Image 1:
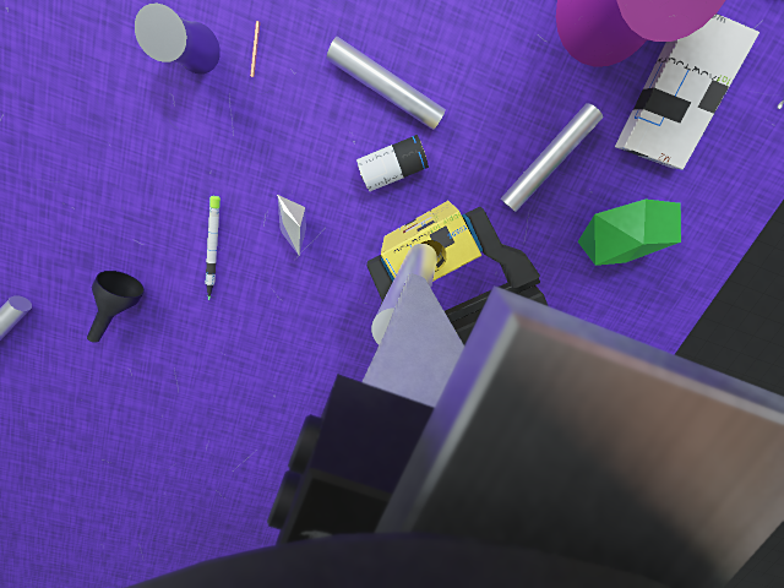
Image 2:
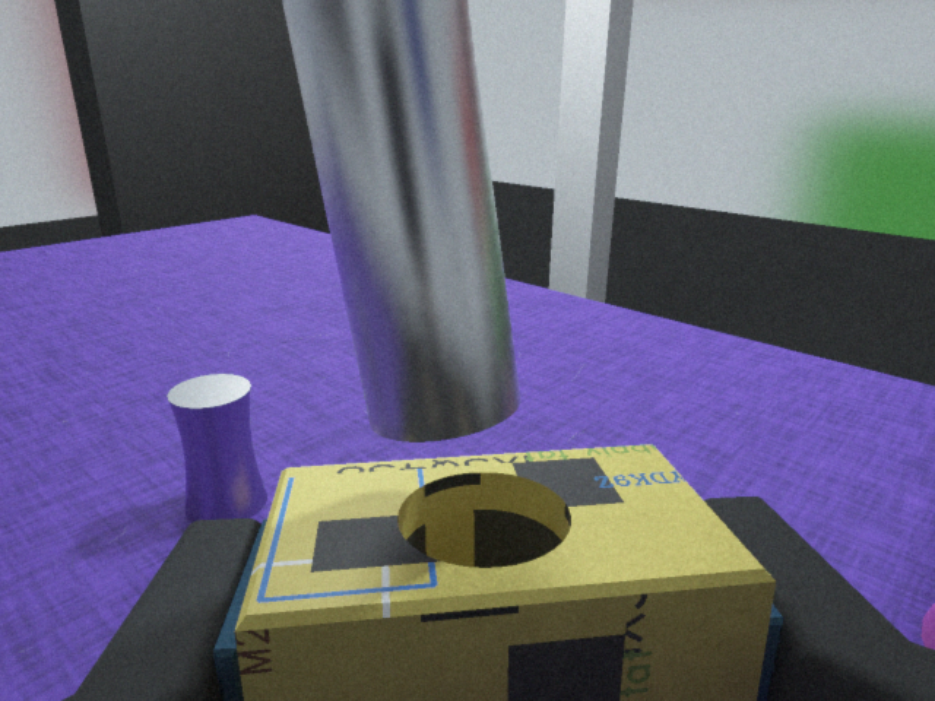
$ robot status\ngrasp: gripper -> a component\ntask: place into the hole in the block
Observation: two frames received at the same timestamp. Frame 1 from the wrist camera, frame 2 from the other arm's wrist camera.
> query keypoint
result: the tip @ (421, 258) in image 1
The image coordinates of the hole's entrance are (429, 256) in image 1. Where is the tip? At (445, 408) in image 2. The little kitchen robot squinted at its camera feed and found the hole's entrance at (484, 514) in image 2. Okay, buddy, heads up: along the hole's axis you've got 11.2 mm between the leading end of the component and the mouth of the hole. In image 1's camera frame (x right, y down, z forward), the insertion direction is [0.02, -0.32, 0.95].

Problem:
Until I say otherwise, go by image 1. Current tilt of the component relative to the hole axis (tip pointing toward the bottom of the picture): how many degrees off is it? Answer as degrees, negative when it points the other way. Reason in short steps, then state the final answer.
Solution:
Tip at (421, 258)
20 mm back along its center line: (417, 269)
If it were straight, that would be at (423, 268)
The difference has a component of 1.4 px toward the bottom of the picture
At about 1.94 px/mm, that's 1.4 / 1.94 = 0.7 mm
Its tail end leans asin(0.7 / 20) = 2° that way, so its tip points toward the top of the picture
So: -2
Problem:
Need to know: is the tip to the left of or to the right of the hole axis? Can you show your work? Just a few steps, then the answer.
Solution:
Tip at (421, 258), hole at (429, 256)
Gap along the axis ≈ 11.2 mm
Pushed straight in, it lands at (420, 254)
Its miss has a component of 9.2 px to the left
Scale that way ≈ 1.75 px/mm
Offset = 9.2 / 1.75 = 5.3 mm
So: Left
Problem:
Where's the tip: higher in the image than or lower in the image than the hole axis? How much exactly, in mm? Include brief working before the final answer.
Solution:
Tip at (421, 258), hole at (429, 256)
Gap along the axis ≈ 11.2 mm
Pushed straight in, it lands at (420, 254)
Its miss has a component of 2.7 px toward the top of the picture
Scale that way ≈ 1.71 px/mm
Offset = 2.7 / 1.71 = 1.6 mm
So: Higher, 1.6 mm
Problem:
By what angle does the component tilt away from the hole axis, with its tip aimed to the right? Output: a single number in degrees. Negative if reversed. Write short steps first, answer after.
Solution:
Tip at (421, 258)
20 mm back along its center line: (417, 269)
If it were straight, that would be at (423, 268)
The difference has a component of 5.5 px to the left
At about 2.0 px/mm, that's 5.5 / 2.0 = 2.8 mm
Its tail end leans asin(2.8 / 20) = 8° that way, so its tip points to the right
So: 8
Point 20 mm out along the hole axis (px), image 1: (432, 265)
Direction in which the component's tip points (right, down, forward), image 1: [0.16, -0.35, 0.92]
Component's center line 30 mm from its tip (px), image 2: (397, 125)
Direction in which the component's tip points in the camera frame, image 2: [0.15, 0.95, 0.29]
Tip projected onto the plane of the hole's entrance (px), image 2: (446, 497)
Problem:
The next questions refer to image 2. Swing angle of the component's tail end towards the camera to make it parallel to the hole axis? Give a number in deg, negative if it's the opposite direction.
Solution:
1
